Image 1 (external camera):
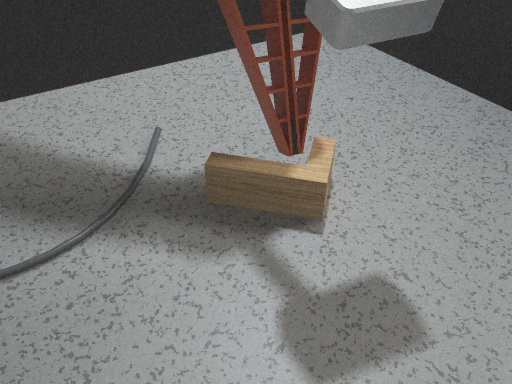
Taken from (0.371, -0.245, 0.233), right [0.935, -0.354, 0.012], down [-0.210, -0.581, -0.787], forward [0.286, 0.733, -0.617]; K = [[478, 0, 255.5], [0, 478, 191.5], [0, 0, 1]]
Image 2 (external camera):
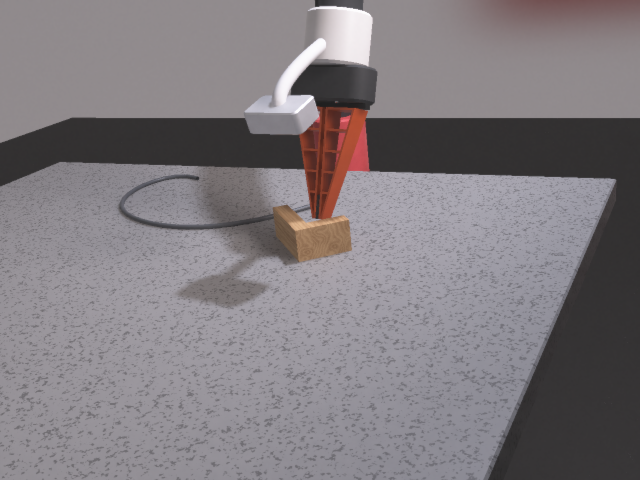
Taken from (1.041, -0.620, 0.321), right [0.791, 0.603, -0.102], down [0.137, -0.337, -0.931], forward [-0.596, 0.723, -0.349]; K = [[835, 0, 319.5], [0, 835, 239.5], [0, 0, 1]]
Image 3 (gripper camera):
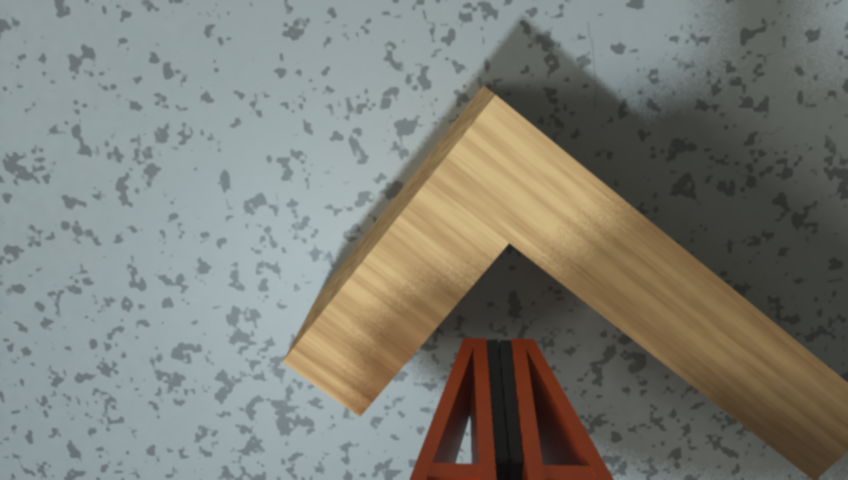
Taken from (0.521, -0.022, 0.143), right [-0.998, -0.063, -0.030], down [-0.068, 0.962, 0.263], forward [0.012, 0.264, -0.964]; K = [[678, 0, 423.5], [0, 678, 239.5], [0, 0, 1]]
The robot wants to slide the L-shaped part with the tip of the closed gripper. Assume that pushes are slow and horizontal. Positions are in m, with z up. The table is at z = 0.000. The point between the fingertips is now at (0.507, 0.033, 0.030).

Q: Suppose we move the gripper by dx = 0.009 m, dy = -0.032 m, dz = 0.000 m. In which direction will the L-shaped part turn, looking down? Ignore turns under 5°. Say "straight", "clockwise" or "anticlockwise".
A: clockwise

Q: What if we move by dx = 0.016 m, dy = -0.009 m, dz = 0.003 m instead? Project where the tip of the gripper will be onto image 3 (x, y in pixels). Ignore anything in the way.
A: (408, 329)

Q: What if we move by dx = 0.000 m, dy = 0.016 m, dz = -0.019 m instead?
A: (482, 401)

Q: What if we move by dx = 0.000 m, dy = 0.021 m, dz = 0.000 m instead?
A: (486, 471)
